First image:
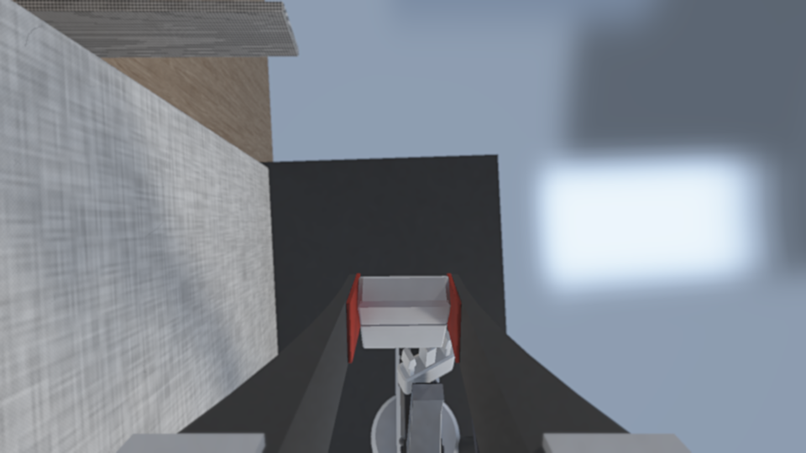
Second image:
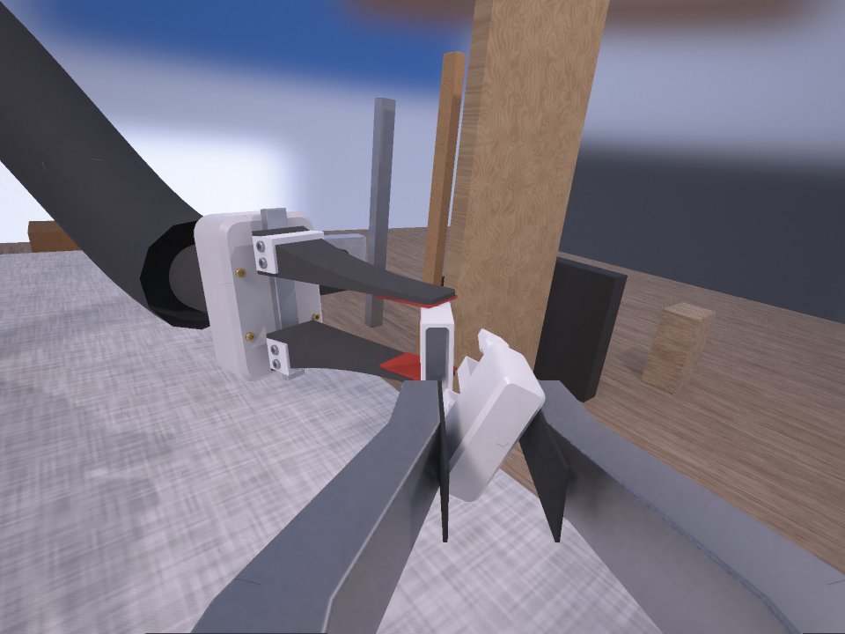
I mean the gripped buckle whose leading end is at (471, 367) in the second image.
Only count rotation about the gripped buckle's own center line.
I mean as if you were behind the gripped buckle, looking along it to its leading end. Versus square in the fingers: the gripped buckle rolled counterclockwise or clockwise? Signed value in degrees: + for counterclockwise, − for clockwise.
-28

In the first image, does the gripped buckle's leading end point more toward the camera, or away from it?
toward

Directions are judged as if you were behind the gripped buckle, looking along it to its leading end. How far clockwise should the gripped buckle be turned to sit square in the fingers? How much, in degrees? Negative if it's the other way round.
-28
